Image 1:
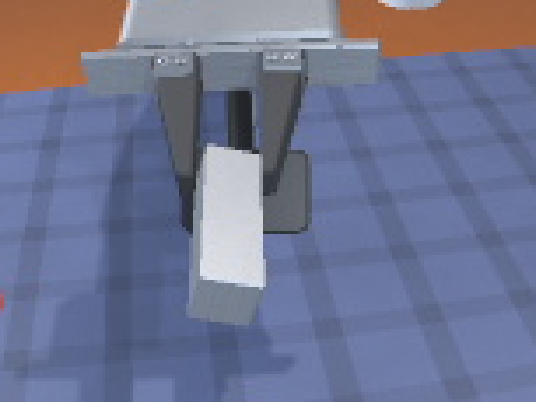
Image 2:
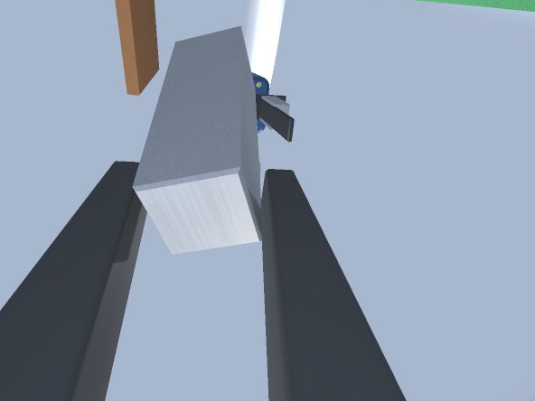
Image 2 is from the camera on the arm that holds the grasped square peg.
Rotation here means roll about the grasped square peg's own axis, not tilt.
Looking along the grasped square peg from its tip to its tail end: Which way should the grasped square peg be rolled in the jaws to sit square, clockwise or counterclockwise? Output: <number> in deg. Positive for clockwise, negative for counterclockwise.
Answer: -17
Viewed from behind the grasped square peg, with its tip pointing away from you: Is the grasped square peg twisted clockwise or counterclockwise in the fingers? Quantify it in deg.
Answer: Counterclockwise, 17°
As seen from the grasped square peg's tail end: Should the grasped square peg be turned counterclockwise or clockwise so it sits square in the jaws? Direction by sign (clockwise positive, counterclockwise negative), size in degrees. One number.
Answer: +17
